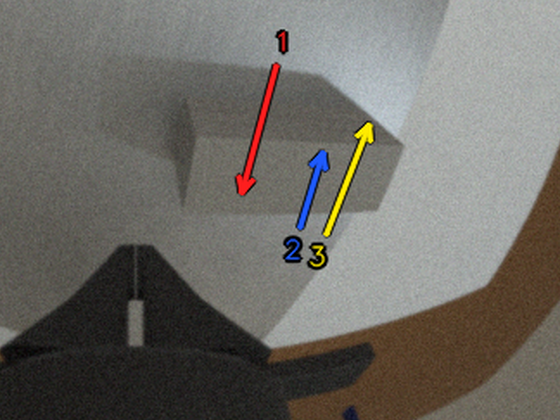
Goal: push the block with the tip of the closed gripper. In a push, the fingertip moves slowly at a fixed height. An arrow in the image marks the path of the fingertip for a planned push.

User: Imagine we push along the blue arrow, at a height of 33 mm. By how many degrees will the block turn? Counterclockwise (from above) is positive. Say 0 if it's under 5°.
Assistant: 25

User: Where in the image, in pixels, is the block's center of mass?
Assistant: (288, 157)

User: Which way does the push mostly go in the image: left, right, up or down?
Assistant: up

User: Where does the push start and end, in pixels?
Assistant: From (300, 227) to (322, 153)
